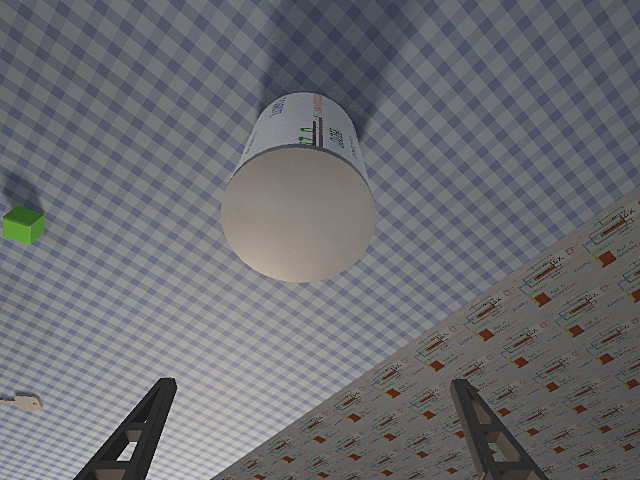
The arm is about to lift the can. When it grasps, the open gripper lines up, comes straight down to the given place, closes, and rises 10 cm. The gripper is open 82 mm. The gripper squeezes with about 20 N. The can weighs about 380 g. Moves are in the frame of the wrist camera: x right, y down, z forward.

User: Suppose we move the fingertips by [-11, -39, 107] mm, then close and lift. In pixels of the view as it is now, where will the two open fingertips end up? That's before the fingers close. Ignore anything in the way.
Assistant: [225, 246] and [368, 247]

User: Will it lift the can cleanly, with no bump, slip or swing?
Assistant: No
